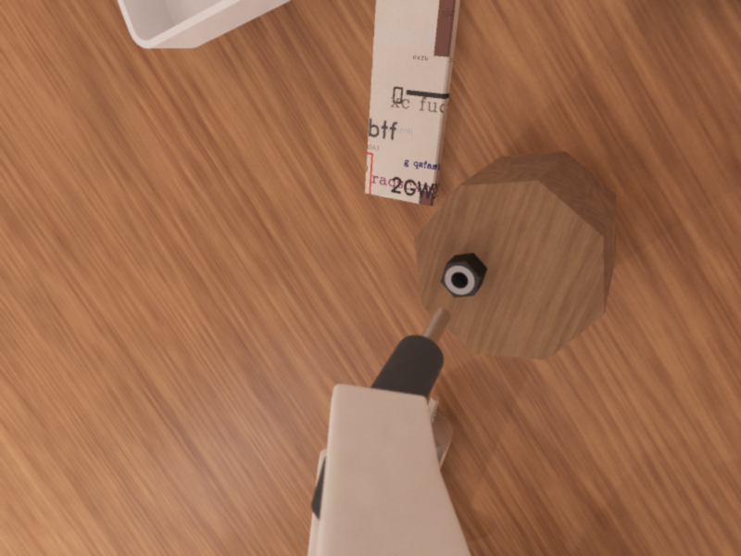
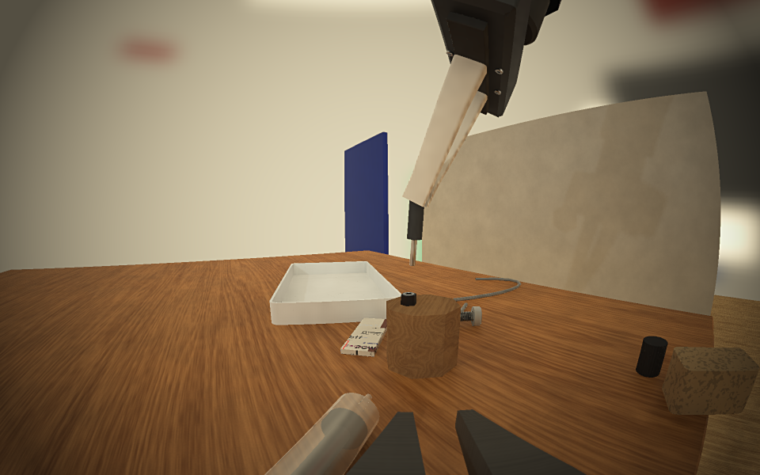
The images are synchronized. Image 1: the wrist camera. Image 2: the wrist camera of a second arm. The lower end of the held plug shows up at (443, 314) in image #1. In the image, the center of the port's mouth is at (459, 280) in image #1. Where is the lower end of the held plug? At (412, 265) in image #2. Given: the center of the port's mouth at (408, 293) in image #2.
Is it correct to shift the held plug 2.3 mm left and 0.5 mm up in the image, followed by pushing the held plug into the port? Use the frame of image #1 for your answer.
No. Swing the held plug's back end 4° left and 3° up in the image, pivoting on its leading end. Then make that move, and push it straight in.
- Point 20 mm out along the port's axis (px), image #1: (432, 311)
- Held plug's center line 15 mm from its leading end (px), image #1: (424, 348)
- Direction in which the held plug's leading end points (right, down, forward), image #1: [0.37, -0.41, 0.83]
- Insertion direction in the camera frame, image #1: [0.44, -0.35, 0.83]
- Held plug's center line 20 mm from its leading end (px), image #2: (414, 235)
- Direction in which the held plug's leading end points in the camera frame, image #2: [-0.06, 0.99, 0.13]
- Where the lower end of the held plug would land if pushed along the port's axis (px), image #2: (412, 294)
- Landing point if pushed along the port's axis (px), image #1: (468, 283)
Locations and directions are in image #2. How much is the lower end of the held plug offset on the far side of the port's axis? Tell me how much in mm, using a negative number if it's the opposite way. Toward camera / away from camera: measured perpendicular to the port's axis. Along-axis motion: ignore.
-0.6
